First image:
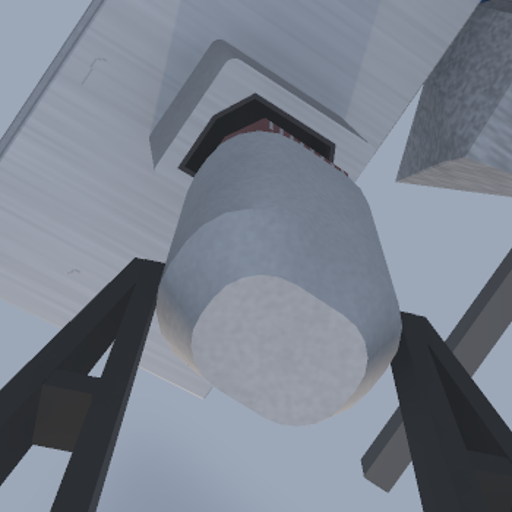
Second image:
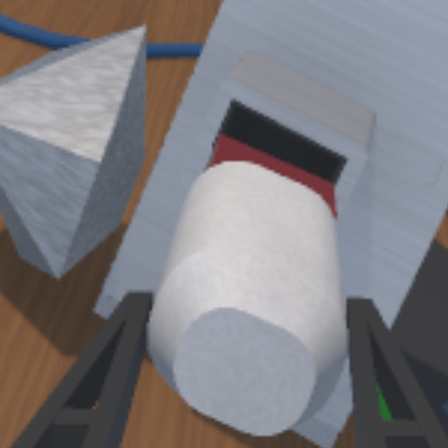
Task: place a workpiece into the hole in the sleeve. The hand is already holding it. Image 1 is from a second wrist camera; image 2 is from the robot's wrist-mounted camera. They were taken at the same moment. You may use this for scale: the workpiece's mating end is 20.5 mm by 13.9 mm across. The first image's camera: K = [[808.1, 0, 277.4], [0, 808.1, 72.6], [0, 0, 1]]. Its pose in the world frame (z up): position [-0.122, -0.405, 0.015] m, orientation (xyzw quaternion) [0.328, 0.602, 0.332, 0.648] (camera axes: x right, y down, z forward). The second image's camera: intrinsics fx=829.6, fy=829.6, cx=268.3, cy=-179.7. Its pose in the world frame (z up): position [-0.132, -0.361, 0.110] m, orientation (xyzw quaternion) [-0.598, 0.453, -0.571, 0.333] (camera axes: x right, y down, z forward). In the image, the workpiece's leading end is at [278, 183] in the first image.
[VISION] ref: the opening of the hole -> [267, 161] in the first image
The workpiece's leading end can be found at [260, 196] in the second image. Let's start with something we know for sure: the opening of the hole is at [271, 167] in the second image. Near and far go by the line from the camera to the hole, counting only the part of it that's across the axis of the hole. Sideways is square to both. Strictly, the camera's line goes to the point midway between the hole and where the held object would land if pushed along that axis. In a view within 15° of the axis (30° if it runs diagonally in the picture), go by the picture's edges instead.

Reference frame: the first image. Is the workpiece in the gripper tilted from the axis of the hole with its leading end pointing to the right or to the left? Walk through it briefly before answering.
Leading end at [278, 183]
30 mm back along its center line: [279, 280]
If it were straight, that would be at [334, 276]
The difference has a component of 49.2 px to the left
At about 9.33 px/mm, that's 49.2 / 9.33 = 5.3 mm
Its back end leans asin(5.3 / 30) = 10° that way, so its leading end points to the right
Answer: right
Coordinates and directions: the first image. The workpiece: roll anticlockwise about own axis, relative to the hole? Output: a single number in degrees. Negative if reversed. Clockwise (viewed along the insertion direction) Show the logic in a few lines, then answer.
Across its leading end, its midline runs from [219, 144] to [336, 221]
Matched to the hole, that would run from [219, 144] to [336, 221]
So it's rolled about 0°
Answer: 0
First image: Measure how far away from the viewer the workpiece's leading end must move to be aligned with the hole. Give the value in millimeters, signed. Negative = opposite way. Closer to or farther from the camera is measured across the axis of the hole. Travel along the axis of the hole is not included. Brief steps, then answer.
The first image: leading end at [278, 183], hole at [267, 161]
The second image: leading end at [260, 196], hole at [271, 167]
Let g be the gap along the axis, d the offset away from the first image's camera, and s the offset to the right in the first image
s ≈ -0.2 mm
In the first image it looks 3.5 mm out along the axis: 0.36 g + 0.93 d = 3.5
In the second image it looks 4.8 mm out along the axis: 0.47 g - 0.36 d + 0.81 s = 4.8
Solving: g = 10.4 mm, d = -0.2 mm
Answer: +0.2
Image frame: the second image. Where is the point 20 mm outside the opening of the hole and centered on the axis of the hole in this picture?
[243, 225]
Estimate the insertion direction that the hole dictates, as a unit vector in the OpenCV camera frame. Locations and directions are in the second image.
[0.22, -0.04, 0.97]
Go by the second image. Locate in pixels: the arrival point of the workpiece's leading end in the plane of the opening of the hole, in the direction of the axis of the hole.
[273, 168]
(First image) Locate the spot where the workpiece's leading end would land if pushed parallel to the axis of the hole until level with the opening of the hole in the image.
[265, 160]
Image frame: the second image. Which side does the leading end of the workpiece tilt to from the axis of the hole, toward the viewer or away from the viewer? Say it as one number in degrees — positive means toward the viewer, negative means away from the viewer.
-7
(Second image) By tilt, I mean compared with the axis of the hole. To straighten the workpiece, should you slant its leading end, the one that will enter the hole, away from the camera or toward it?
toward
